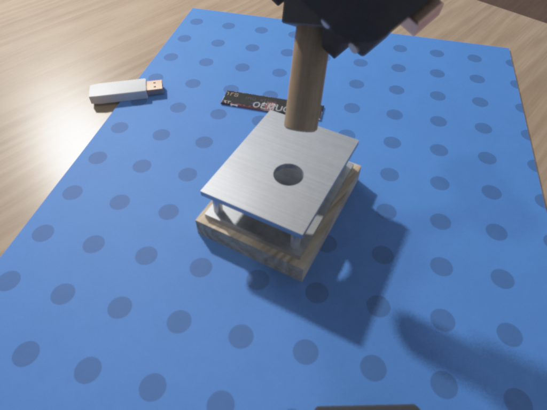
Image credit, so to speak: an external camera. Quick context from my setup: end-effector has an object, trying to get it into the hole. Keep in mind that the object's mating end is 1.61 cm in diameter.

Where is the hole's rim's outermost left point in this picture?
(273, 173)
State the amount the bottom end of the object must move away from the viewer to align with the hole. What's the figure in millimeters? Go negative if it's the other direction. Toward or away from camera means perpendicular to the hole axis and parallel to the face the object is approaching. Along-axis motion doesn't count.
-2
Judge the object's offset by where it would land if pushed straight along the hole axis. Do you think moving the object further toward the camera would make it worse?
No
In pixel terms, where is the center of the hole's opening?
(288, 174)
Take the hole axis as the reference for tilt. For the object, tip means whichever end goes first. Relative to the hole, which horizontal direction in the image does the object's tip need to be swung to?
Right
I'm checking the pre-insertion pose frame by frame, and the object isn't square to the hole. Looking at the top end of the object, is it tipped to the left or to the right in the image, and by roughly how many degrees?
To the right, about 4°
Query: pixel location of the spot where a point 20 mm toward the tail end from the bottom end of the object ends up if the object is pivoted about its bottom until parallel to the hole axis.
(303, 94)
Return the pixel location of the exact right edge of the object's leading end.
(314, 131)
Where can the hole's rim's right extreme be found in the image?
(303, 175)
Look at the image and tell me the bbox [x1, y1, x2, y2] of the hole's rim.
[273, 163, 303, 185]
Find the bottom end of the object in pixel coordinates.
(300, 129)
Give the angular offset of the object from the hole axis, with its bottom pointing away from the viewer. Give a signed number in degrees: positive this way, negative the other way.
-31
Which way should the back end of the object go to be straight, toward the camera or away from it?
Toward the camera, by 31°.
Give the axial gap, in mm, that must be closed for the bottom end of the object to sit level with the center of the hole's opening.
30 mm
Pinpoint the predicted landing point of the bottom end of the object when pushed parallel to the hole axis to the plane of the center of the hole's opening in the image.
(296, 172)
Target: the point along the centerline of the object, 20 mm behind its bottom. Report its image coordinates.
(306, 86)
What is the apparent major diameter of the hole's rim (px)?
31
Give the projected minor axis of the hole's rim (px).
22
